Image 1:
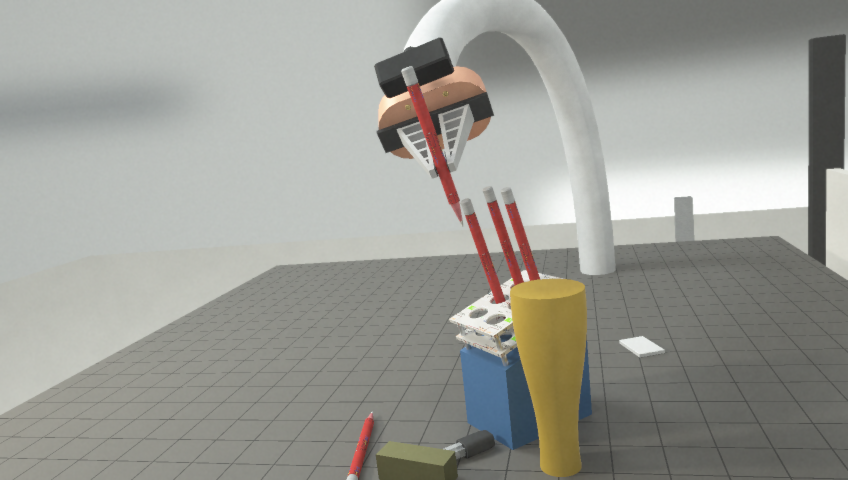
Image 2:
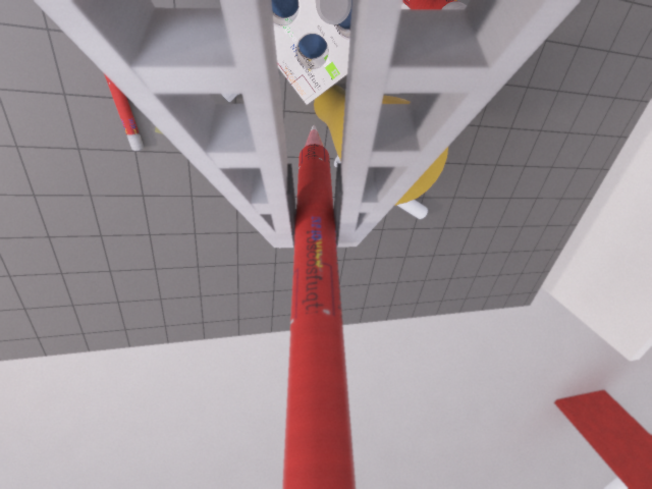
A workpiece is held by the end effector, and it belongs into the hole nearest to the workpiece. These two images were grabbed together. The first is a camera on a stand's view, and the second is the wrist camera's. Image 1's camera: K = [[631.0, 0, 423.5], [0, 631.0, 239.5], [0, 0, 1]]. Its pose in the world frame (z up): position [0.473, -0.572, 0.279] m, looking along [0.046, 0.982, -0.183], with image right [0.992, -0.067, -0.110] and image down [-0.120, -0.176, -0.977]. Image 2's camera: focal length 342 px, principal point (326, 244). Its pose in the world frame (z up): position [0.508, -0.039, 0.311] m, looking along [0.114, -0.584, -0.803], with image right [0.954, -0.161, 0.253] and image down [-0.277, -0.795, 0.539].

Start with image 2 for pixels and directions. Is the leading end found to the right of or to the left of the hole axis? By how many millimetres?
0.1 mm left
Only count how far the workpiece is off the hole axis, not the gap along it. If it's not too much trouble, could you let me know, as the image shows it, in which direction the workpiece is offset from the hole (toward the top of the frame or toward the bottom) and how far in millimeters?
Toward the bottom of the frame, 1.2 mm
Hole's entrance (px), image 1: (496, 318)
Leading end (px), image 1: (463, 226)
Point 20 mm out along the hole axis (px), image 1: (488, 298)
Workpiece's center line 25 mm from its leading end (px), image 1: (453, 198)
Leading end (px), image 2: (313, 126)
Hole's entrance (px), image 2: (312, 52)
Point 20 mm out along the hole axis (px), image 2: (313, 63)
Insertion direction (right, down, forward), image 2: [-0.03, -0.69, 0.73]
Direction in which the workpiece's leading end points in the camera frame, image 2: [-0.03, -0.69, 0.73]
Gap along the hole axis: 87.3 mm
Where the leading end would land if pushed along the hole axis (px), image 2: (312, 54)
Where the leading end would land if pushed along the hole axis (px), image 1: (496, 319)
